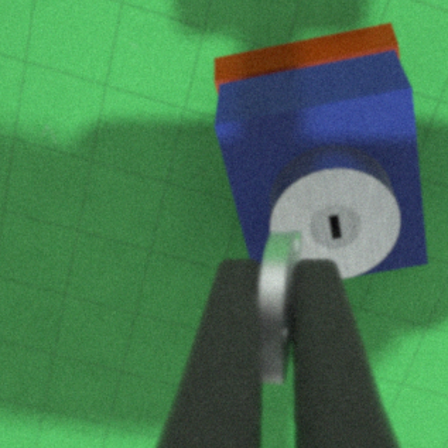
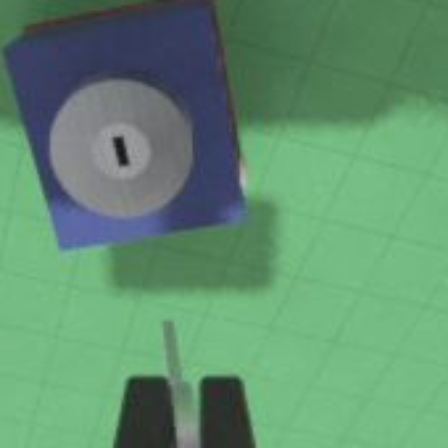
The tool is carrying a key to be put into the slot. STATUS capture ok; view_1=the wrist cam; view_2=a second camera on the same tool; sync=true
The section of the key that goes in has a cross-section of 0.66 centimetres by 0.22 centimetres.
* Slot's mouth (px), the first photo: [335, 226]
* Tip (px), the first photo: [296, 236]
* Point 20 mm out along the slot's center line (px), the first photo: [343, 275]
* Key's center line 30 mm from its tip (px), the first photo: [278, 308]
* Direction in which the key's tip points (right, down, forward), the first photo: [0.11, -0.39, 0.91]
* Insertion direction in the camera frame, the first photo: [-0.02, -0.58, 0.81]
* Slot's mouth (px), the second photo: [121, 151]
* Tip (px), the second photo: [166, 324]
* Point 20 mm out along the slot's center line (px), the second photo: [111, 182]
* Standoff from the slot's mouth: 37.5 mm
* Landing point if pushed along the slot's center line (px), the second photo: [173, 241]
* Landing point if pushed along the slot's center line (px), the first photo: [289, 146]
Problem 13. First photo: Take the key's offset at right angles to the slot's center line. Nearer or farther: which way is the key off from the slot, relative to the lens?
Nearer
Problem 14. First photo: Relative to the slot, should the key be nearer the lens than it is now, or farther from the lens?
Farther
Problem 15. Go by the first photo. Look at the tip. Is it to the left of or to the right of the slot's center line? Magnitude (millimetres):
Left, 8.3 mm
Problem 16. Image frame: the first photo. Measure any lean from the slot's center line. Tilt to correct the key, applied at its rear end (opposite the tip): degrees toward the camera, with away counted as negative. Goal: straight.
-13°
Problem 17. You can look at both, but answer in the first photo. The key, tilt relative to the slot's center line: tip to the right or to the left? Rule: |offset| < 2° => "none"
Right
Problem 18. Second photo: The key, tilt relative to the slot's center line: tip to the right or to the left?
Left
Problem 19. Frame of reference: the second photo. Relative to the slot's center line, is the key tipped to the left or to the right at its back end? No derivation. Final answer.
Right
